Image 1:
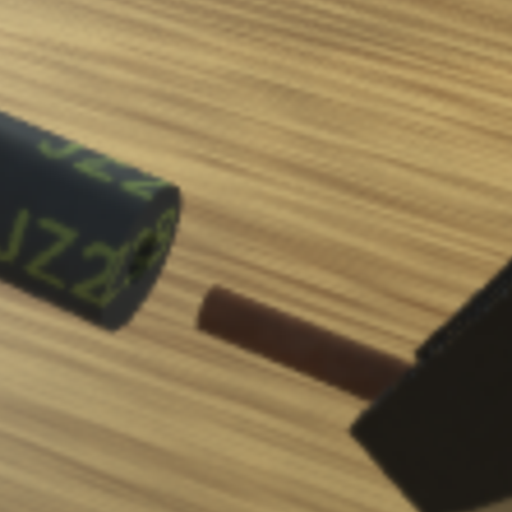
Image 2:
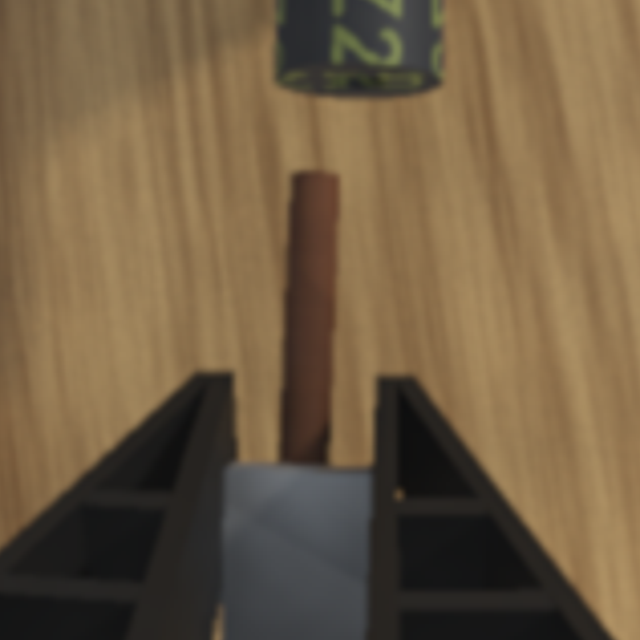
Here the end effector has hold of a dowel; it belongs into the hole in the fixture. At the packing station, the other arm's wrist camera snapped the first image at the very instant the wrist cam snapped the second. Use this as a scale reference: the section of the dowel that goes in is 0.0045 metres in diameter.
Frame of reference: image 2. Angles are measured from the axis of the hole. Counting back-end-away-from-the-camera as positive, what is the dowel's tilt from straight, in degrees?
-3 degrees
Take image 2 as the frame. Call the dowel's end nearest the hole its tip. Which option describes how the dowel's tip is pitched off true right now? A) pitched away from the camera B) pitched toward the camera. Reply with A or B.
A
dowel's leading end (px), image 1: (208, 307)
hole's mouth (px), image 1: (142, 258)
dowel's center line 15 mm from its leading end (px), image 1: (364, 372)
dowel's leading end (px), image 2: (315, 175)
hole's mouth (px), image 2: (358, 82)
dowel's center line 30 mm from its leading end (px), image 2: (301, 523)
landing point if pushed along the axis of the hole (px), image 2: (317, 80)
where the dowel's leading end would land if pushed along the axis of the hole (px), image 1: (125, 270)
